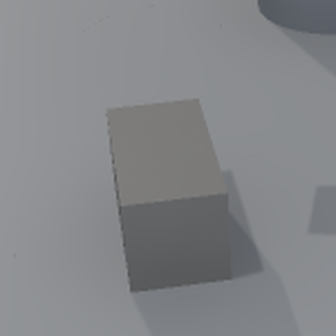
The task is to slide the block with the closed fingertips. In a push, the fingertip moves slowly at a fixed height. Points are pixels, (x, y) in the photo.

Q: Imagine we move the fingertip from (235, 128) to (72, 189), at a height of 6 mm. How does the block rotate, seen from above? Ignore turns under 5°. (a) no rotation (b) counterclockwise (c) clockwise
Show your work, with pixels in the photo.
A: In the photo, it goes mostly left.
The center of mass is at (166, 190). Projected to the push's height, it's at (168, 215).
The push's line passes above the center of mass.
Pushing left, above the center of mass, turns it counterclockwise.
Answer: b
